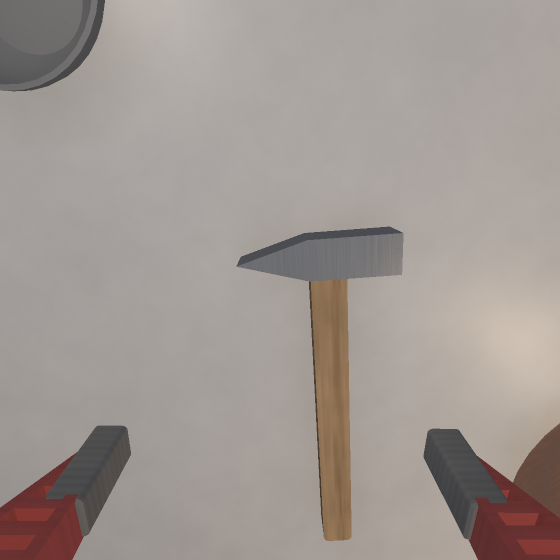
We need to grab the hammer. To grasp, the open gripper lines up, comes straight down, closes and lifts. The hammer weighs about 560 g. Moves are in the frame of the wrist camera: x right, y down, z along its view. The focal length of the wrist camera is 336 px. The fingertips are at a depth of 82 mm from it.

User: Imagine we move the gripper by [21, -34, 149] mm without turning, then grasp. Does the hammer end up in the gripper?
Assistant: Yes.

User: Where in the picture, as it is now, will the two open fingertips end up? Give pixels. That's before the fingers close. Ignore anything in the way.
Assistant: [257, 287] and [361, 288]

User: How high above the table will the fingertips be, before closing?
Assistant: 17 mm
